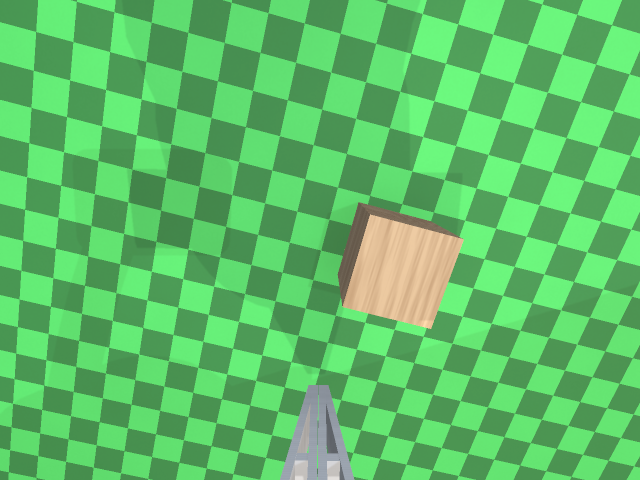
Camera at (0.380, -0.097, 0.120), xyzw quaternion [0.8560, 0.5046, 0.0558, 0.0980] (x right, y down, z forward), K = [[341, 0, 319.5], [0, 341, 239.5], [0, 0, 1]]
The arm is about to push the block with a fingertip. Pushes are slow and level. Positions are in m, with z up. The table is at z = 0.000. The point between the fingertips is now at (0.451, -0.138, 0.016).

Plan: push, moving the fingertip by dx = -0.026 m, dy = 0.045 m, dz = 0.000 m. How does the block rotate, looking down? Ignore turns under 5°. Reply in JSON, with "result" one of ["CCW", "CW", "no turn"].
{"result": "CCW"}

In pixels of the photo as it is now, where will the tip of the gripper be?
(401, 280)

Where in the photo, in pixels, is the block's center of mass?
(391, 259)
